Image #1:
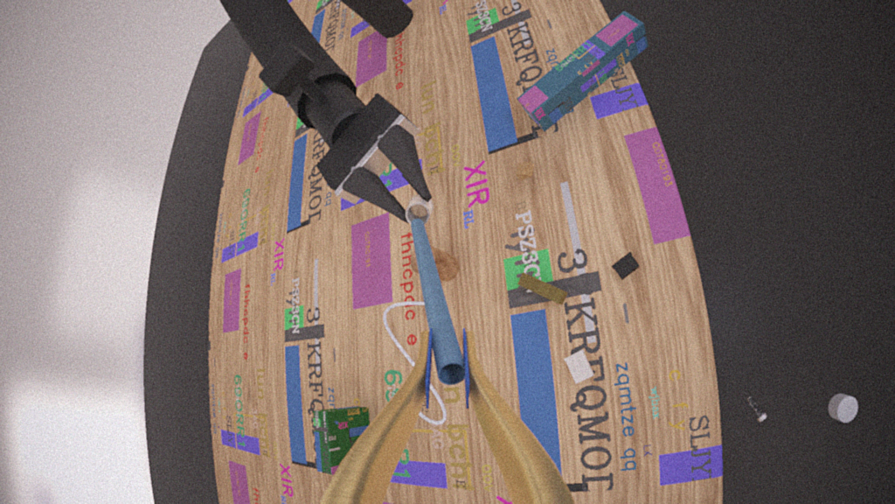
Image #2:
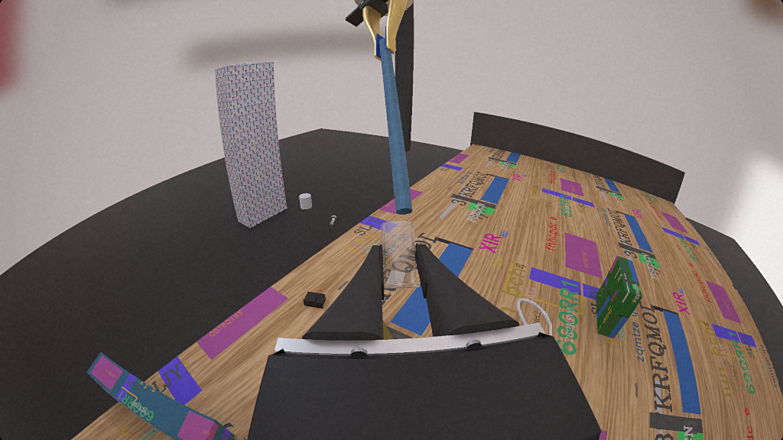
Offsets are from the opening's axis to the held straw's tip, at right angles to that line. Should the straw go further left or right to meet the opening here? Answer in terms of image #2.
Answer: left
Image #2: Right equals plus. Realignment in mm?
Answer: -3.8 mm
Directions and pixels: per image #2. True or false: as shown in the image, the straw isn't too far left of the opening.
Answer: True
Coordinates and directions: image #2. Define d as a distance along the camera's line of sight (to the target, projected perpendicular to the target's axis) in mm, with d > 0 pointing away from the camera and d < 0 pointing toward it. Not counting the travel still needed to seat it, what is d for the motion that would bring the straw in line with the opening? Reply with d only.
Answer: -4.5
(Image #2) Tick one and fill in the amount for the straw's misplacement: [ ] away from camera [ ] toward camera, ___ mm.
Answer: Away from camera, 4.5 mm
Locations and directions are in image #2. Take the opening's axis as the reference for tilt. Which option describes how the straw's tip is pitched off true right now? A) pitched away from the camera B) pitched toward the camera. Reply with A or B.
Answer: B
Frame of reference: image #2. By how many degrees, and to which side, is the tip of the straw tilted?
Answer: 3° to the right
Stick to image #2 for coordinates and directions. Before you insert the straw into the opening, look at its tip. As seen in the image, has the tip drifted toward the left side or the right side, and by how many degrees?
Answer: The right side, 3 degrees
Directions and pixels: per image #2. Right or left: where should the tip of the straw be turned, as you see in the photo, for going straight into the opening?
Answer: left
